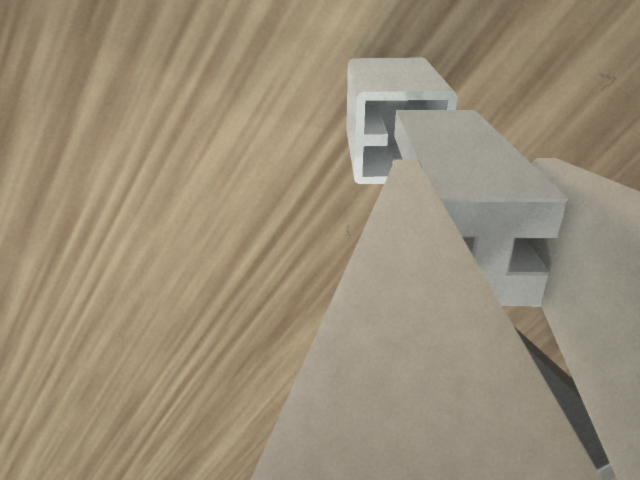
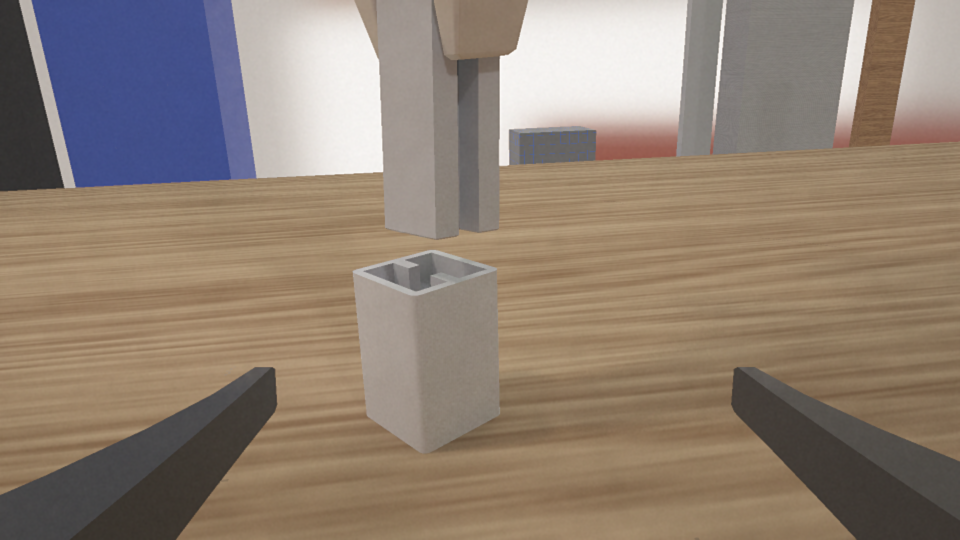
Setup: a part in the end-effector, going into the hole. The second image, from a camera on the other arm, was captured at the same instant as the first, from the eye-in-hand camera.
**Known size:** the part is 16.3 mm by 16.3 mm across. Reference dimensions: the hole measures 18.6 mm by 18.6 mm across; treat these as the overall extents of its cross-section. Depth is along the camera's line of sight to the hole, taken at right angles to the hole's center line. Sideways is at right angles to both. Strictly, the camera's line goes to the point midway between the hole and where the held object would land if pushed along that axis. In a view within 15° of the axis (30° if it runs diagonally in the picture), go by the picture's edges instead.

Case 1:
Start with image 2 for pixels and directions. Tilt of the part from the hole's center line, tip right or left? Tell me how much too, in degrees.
left, 2°
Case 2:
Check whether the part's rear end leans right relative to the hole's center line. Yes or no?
yes
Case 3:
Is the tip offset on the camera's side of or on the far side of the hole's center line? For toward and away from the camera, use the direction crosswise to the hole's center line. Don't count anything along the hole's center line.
camera's side
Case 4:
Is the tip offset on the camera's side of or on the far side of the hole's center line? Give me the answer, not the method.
camera's side
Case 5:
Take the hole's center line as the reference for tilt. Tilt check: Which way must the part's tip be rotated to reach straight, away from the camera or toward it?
The tip must be rotated 4° away from the camera.
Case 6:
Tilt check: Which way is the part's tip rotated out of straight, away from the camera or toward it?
The tip is rotated 4° toward the camera.
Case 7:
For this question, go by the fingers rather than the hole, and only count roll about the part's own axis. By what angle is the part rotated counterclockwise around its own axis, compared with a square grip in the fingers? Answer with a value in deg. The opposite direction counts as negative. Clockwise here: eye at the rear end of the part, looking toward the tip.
0
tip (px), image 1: (431, 147)
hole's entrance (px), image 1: (403, 139)
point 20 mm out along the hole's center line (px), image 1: (418, 175)
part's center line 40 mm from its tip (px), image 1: (478, 231)
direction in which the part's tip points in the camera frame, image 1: [0.03, -0.47, 0.88]
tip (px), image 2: (442, 229)
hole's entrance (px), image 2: (424, 270)
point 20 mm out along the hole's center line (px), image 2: (418, 174)
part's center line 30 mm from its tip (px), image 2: (439, 73)
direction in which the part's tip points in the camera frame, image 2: [0.00, 0.97, 0.24]
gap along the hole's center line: 9.1 mm
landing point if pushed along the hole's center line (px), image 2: (444, 272)
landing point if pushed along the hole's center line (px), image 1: (423, 133)
